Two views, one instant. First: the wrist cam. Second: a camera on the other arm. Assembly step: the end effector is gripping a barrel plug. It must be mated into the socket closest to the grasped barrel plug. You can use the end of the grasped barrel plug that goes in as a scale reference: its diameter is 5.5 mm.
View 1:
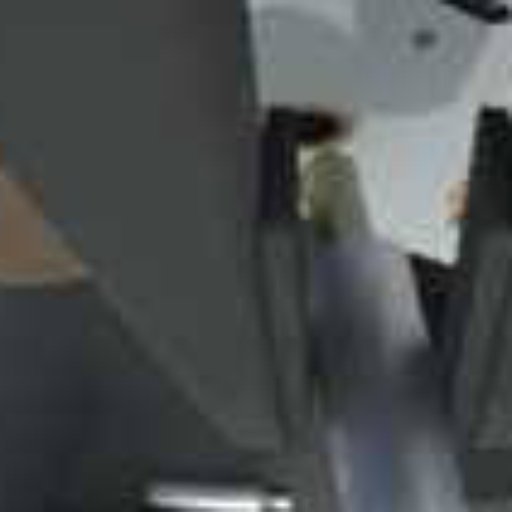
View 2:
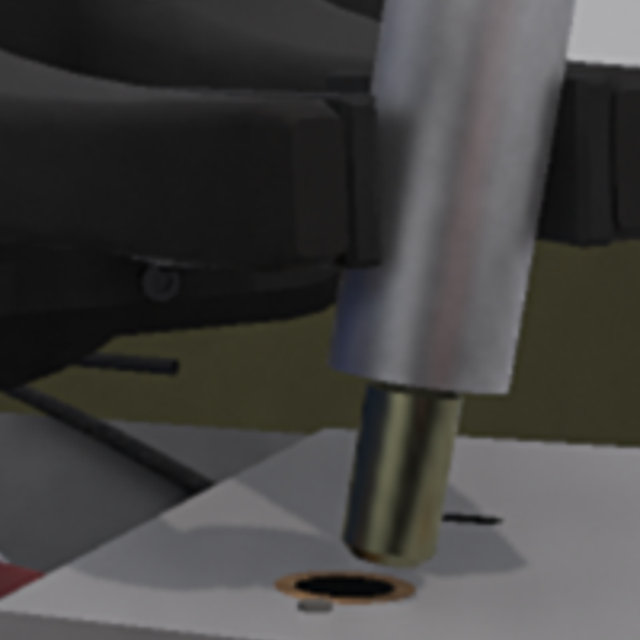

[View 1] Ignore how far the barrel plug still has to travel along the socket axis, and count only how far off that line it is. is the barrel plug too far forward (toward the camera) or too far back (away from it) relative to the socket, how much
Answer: too far back, 2.7 mm

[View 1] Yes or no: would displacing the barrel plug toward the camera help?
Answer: Yes

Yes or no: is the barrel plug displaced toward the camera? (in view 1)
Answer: No

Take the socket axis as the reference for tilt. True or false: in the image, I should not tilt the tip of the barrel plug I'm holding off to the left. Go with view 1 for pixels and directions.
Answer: True

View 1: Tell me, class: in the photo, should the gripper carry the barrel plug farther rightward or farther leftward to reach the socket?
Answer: It should carry it farther leftward.

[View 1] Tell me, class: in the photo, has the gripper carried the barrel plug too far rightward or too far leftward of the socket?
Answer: It has carried it too far rightward.
